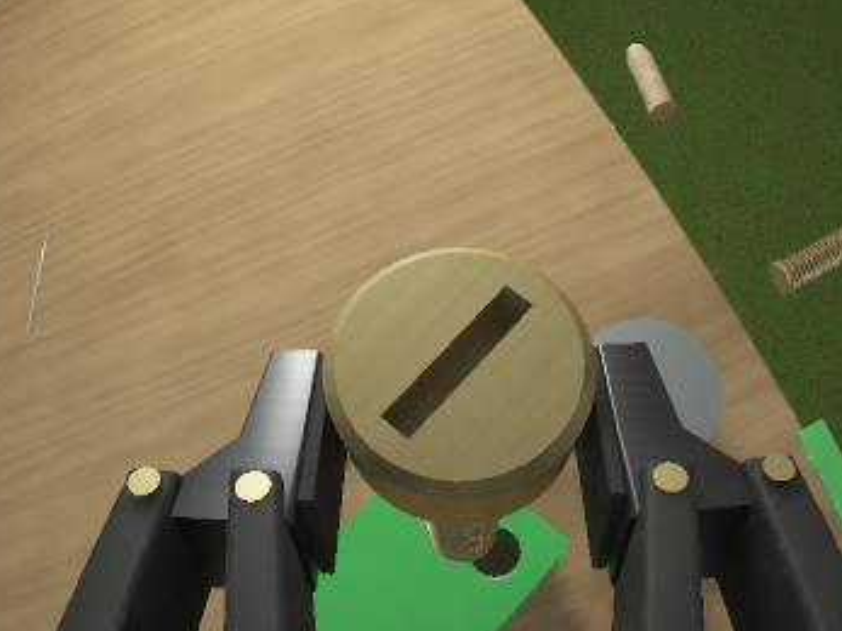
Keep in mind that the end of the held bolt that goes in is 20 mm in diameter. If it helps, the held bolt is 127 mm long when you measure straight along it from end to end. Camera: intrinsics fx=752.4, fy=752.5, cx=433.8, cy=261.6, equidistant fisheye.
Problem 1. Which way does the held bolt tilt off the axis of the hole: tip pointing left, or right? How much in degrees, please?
Left, 5 degrees
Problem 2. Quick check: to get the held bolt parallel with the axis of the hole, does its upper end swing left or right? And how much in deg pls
Left, 5 degrees
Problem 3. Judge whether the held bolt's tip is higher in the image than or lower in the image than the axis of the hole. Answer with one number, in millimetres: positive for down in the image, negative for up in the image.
2.1
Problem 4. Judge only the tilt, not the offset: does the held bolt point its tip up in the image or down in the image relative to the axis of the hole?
Down
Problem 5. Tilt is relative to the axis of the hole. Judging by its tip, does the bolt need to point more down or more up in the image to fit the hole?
up
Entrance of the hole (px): x=495, y=551
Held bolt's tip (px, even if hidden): x=461, y=531
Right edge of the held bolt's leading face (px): x=492, y=530
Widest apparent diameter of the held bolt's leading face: 62 px
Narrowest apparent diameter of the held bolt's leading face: 59 px
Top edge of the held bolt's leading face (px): x=461, y=501
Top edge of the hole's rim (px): x=494, y=526
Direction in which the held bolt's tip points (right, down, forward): [0.04, 0.51, 0.86]
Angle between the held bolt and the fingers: 69 degrees
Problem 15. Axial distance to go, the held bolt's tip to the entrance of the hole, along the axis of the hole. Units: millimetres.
Unclear when looking along the axis: roughly 60 to 92 mm. A look from the side would settle it.
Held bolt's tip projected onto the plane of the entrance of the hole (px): x=481, y=557
